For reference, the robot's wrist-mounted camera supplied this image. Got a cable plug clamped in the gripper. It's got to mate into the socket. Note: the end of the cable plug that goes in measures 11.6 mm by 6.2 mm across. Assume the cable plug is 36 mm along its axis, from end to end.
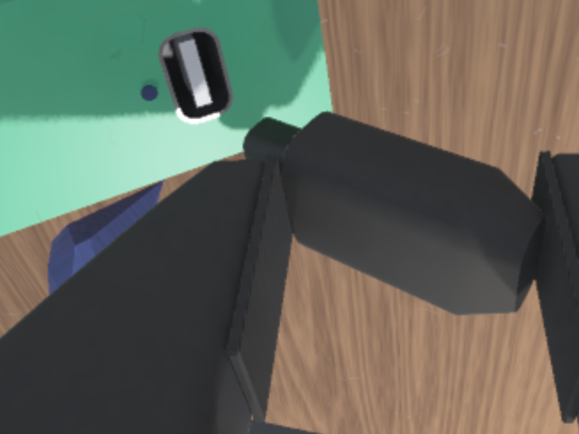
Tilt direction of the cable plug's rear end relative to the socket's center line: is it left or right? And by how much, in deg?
Right, 30°

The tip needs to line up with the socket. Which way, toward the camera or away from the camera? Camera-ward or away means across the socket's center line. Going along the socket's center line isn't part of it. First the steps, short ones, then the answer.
Tip at (263,159), socket at (197,77)
Gap along the axis ≈ 7.6 mm
Pushed straight in, it lands at (244,127)
Its miss has a component of 66.9 px away from the camera
Scale that way ≈ 6.49 px/mm
Offset = 66.9 / 6.49 = 10.3 mm
So: Toward

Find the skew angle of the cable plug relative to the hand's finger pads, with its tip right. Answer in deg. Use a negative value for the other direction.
-60

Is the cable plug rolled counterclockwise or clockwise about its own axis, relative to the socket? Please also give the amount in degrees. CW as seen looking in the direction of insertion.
Counterclockwise, 1°
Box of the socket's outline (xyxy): [163, 32, 229, 119]
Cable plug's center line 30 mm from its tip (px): (479,244)
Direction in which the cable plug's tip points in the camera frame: [-0.85, -0.31, 0.43]
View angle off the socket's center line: 32°
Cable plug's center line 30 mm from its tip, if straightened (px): (368,335)
